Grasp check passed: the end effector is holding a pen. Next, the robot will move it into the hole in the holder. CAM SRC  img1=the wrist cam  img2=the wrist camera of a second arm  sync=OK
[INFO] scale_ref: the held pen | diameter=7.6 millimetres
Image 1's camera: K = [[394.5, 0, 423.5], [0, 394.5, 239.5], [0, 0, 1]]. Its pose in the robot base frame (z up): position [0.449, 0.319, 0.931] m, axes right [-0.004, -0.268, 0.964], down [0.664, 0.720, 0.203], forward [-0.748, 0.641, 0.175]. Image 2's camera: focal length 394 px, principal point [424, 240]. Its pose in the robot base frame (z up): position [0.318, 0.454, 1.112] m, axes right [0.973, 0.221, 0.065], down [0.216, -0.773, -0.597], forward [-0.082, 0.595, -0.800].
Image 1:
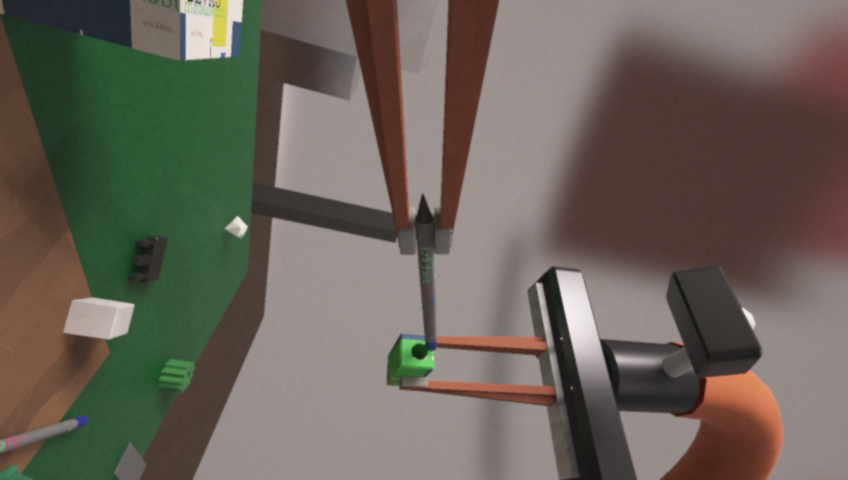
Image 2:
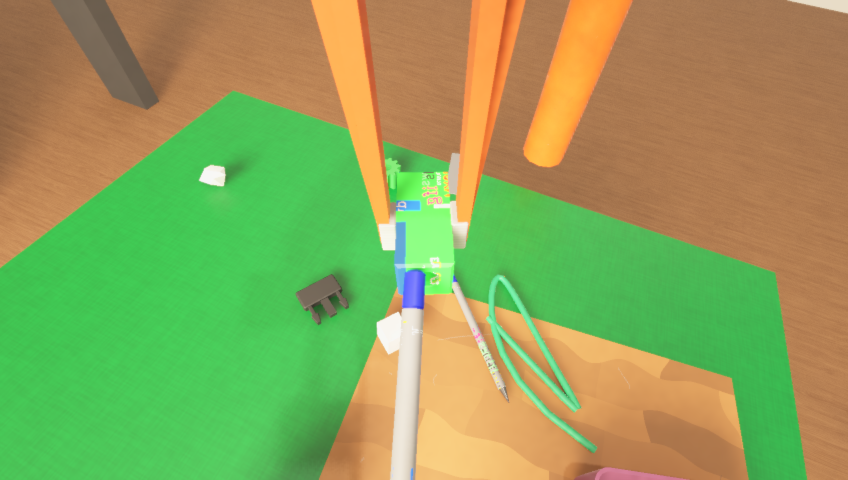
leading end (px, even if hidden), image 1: [431, 346]
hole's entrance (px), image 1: [419, 351]
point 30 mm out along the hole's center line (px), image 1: [432, 334]
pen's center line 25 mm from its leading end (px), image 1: [430, 329]
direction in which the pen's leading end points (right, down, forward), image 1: [0.04, 0.61, 0.79]
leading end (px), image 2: [415, 271]
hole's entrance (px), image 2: [425, 279]
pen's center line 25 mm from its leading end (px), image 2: [410, 344]
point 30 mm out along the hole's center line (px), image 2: [427, 359]
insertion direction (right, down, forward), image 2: [-0.02, -0.80, 0.59]
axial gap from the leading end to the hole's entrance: 0.1 cm
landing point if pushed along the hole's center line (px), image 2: [415, 269]
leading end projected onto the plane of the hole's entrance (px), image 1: [430, 346]
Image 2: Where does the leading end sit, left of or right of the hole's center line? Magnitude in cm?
0.4 cm left
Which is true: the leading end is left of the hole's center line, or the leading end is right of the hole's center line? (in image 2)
left
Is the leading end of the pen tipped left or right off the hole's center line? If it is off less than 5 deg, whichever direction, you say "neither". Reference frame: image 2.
neither
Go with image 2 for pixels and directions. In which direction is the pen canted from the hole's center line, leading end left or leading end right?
right
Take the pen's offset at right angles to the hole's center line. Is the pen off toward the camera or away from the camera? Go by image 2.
toward the camera
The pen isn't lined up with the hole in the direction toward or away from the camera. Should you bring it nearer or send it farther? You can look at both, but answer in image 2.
Farther
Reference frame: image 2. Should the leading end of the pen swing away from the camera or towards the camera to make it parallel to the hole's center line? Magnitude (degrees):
17 deg away
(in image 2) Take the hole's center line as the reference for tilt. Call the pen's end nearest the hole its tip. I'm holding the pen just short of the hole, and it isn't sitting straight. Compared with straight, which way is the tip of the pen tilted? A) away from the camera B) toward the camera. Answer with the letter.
B
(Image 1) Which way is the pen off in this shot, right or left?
It's off to the right.
